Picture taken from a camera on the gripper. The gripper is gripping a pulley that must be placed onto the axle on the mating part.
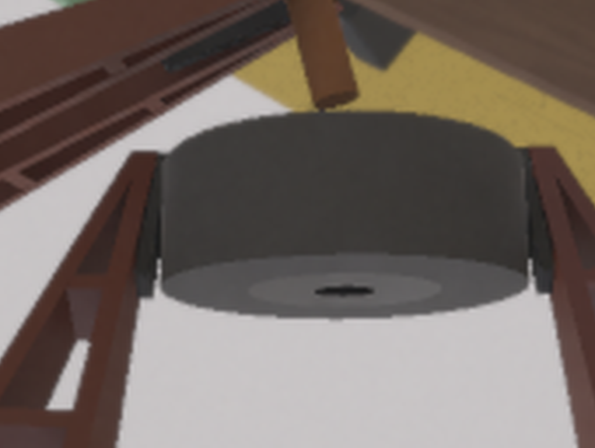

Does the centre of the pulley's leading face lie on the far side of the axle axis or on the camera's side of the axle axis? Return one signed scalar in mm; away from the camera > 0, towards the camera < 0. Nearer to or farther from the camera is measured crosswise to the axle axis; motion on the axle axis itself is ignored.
-4
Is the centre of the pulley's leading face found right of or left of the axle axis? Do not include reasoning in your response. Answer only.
Left
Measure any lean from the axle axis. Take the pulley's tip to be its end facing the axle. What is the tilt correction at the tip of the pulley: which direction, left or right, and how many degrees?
Left, 14°
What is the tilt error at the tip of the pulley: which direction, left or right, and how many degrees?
Right, 14°
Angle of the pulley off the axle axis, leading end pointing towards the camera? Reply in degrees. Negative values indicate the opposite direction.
-2
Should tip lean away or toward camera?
toward
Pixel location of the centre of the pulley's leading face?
[343, 163]
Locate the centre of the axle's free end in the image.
[336, 100]
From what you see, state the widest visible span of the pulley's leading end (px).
357 px
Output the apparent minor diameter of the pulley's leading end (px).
99 px
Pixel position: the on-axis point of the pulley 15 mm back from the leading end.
[344, 288]
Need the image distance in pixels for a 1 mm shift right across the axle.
8.1
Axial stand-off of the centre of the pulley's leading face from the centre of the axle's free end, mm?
9 mm
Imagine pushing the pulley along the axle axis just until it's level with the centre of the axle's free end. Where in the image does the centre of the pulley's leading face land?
[324, 93]
